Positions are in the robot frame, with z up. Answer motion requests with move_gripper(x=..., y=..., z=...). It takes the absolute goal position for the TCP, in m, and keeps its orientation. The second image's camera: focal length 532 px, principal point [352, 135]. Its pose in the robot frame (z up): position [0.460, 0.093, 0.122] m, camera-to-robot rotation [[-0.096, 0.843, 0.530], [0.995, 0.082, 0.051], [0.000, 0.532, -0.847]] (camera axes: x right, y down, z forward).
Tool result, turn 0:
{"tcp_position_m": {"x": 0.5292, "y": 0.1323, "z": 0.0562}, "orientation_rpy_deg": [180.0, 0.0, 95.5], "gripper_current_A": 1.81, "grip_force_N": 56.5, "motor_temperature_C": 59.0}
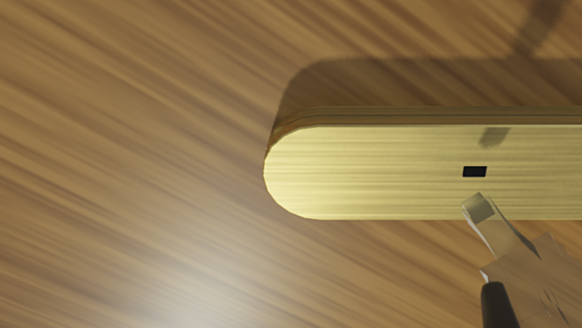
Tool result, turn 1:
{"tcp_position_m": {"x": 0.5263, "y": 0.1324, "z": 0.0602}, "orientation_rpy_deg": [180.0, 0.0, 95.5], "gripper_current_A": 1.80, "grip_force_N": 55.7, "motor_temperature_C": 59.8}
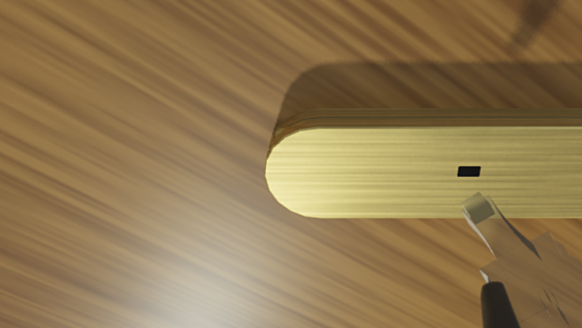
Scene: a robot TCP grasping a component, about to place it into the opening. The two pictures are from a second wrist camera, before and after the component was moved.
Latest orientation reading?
[180.0, 0.0, 95.5]
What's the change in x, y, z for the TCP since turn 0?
{"x": -0.0029, "y": 0.0001, "z": 0.0040}
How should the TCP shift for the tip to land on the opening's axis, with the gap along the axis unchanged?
move_gripper(x=0.5261, y=0.1339, z=0.0602)
